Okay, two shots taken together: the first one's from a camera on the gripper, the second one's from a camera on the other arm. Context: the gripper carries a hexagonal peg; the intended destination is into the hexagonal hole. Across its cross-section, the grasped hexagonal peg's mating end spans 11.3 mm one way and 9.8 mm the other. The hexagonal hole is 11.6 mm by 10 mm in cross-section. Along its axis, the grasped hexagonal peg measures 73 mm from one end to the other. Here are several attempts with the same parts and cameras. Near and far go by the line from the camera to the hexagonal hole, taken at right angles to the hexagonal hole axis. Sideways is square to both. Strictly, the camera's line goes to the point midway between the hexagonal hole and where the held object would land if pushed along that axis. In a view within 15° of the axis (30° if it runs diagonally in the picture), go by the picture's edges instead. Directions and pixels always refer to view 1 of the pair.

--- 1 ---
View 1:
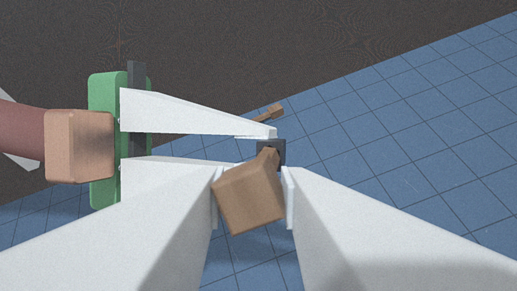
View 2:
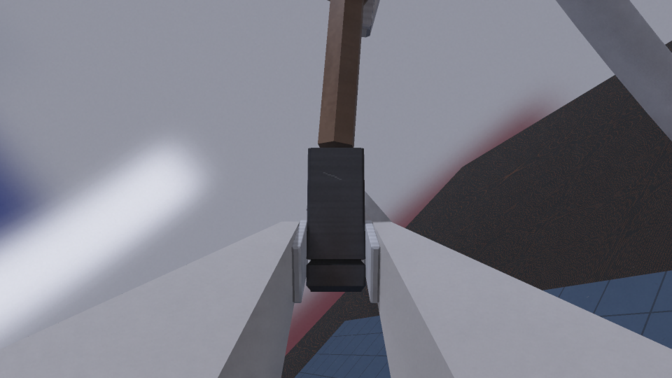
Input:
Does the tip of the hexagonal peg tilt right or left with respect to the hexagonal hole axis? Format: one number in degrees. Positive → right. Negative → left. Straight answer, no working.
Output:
-1
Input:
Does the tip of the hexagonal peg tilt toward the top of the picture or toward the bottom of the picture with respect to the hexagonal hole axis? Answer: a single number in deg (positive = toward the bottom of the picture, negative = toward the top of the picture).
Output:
-4
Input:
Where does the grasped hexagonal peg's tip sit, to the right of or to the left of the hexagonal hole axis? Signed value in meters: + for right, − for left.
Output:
0.000
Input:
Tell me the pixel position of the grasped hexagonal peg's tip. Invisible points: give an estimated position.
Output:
[268, 156]
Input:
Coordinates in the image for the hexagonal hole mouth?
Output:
[269, 156]

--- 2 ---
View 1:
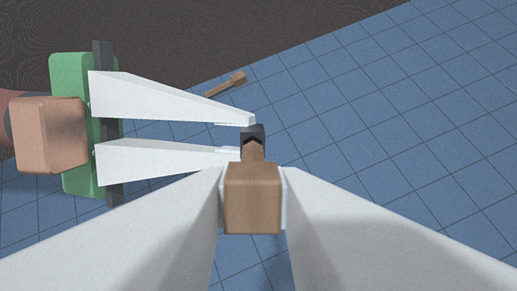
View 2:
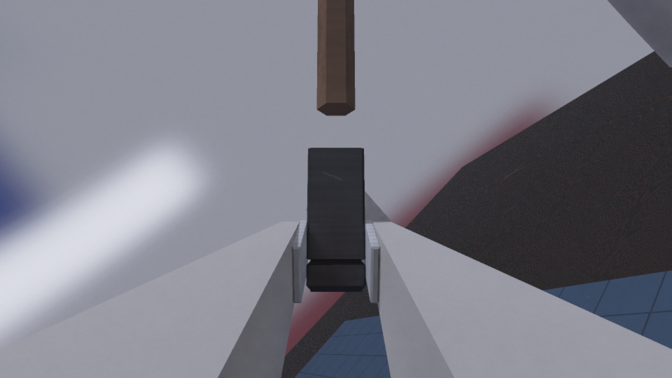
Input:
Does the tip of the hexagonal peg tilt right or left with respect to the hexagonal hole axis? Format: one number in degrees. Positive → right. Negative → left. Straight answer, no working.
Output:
0
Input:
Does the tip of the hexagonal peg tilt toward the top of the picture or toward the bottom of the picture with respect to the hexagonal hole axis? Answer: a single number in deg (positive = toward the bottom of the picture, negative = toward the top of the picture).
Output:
0
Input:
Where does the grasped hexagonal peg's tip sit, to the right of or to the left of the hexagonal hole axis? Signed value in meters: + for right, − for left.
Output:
0.000
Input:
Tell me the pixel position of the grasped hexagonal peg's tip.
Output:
[252, 151]
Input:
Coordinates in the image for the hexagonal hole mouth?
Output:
[252, 146]

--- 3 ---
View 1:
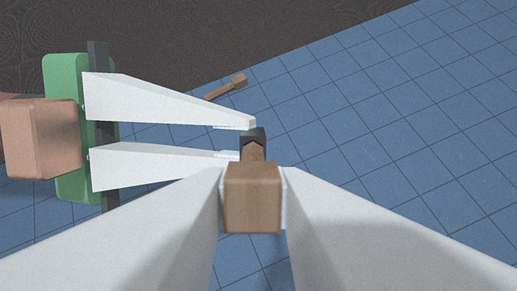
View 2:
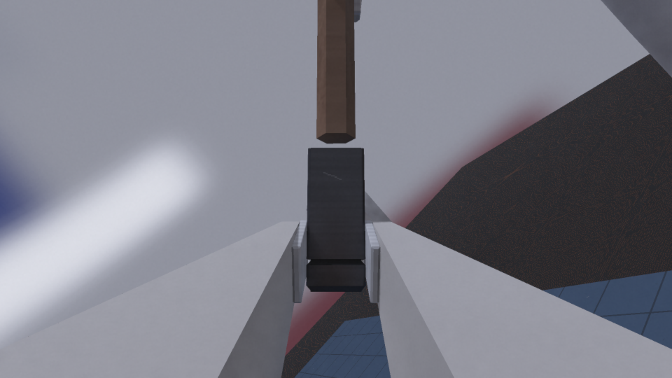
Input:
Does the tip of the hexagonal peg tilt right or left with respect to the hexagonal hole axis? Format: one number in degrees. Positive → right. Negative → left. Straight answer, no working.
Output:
0
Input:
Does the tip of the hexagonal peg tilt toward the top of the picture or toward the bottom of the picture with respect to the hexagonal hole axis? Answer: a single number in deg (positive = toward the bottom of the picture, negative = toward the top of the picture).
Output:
0
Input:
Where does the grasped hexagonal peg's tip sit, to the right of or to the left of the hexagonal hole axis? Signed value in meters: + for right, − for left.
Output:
0.000
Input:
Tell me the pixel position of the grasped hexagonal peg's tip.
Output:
[252, 152]
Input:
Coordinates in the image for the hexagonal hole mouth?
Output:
[252, 150]

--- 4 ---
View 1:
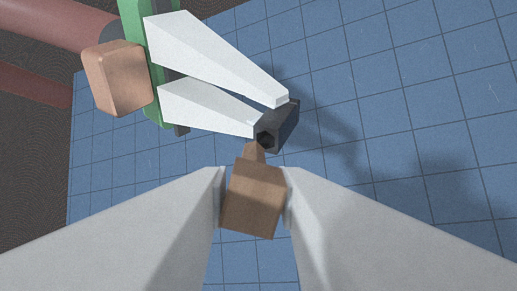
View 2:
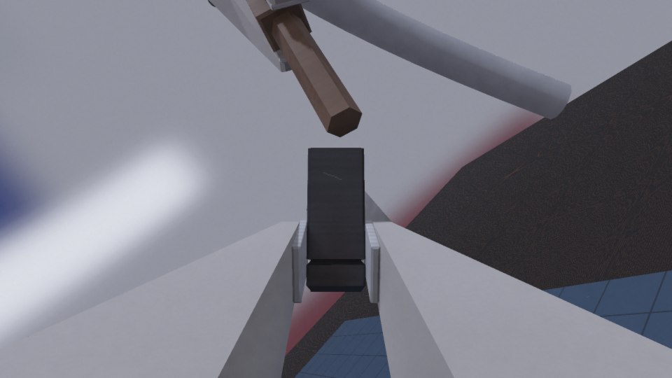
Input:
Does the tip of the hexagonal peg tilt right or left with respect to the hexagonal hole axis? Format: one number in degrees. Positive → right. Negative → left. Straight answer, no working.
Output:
-8
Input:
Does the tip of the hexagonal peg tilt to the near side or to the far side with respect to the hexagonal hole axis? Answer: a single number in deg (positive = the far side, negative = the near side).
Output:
32
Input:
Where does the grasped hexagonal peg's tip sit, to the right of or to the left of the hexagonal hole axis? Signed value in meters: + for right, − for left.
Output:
-0.002
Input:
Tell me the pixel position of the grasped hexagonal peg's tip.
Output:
[252, 151]
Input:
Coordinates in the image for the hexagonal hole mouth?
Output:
[265, 140]

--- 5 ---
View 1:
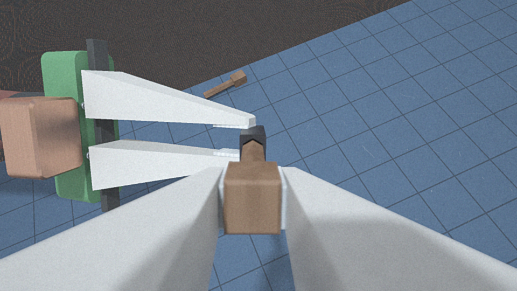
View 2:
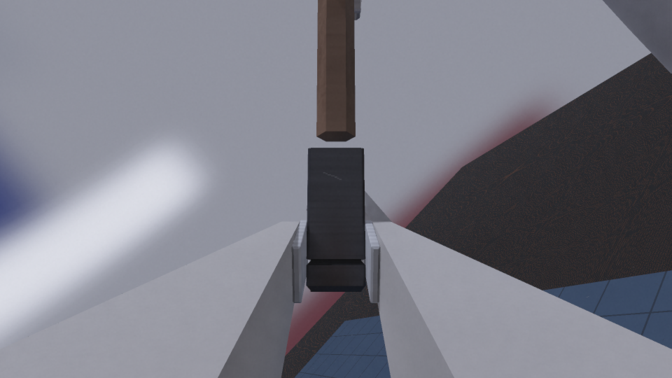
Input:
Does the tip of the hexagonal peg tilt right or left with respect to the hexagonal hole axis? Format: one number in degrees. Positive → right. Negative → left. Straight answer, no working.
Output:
0
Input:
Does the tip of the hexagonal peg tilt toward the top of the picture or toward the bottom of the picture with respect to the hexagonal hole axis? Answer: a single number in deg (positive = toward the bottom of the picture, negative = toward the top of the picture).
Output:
0
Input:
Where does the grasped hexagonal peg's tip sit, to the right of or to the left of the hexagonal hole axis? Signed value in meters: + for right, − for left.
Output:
0.000
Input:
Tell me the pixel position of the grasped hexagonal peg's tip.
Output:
[252, 151]
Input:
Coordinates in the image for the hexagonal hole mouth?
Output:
[252, 149]
